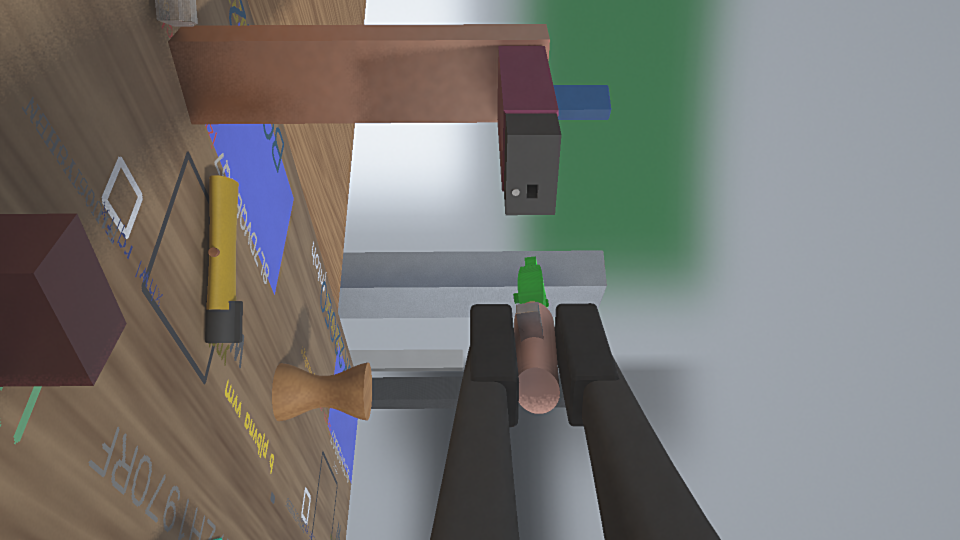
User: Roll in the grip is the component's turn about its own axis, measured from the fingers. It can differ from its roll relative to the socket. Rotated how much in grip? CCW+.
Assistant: +10.0°

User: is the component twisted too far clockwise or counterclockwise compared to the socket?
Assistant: counterclockwise

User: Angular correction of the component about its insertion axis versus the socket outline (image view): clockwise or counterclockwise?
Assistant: clockwise

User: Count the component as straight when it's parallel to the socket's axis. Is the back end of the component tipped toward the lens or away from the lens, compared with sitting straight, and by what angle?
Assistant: Toward the lens, 4.4°

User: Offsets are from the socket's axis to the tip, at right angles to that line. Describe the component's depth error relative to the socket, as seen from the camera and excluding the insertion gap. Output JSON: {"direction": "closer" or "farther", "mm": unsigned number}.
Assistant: {"direction": "closer", "mm": 3.1}

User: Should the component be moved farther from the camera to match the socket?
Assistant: Yes

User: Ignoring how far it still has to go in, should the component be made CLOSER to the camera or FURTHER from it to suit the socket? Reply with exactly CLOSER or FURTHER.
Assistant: FURTHER

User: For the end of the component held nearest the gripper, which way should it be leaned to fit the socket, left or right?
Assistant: right

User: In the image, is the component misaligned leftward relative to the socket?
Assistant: Yes
